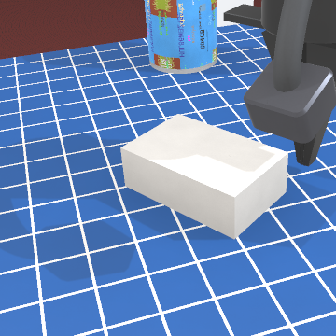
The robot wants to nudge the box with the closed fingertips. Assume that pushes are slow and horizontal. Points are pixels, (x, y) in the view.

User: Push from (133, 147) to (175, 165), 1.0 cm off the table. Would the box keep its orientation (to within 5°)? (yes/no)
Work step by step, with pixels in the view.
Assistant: In the view, it goes mostly right.
The center of mass is at (203, 170). Projected to the push's height, it's at (203, 177).
The push's line passes through the center of mass.
Pushing right, through the center of mass, slides it with almost no turn.
Answer: yes
